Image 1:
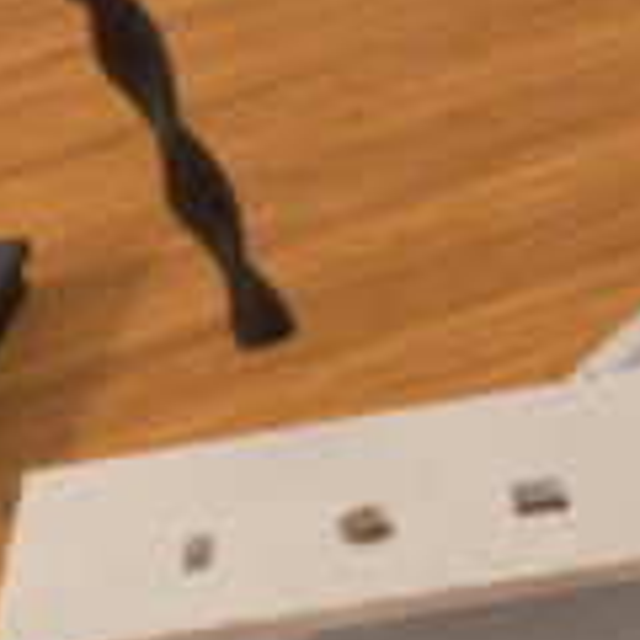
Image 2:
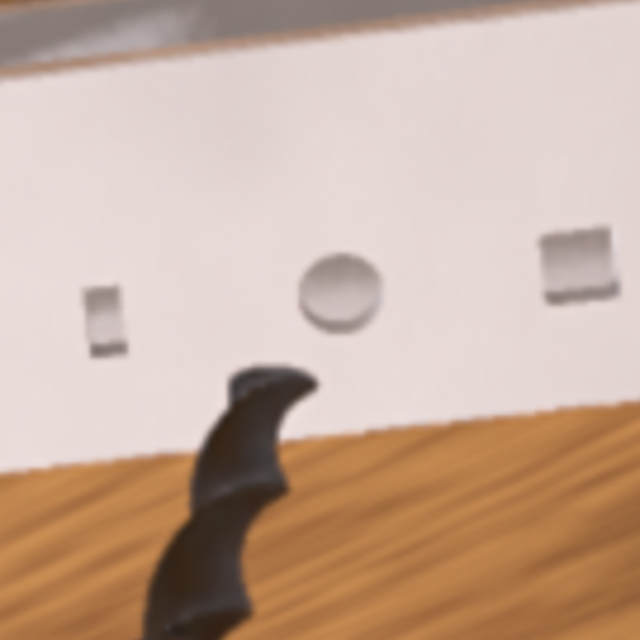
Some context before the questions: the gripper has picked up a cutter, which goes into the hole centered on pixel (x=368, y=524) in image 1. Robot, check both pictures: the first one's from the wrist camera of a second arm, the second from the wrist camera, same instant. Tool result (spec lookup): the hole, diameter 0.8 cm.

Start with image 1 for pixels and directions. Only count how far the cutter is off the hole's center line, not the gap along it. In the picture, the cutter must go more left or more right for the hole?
More right
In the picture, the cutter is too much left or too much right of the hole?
Too much left
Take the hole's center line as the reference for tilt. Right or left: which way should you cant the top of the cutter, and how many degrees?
Right, 10.9 degrees
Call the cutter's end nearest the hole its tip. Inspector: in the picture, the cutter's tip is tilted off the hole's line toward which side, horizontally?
Right
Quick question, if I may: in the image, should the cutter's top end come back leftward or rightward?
It should come back 10.9° rightward.
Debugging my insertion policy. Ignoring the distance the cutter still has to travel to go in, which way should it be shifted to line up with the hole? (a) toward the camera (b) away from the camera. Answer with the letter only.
a
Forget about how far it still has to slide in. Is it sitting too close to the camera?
No
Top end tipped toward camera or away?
away
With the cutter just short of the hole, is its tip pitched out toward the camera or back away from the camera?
Out toward the camera
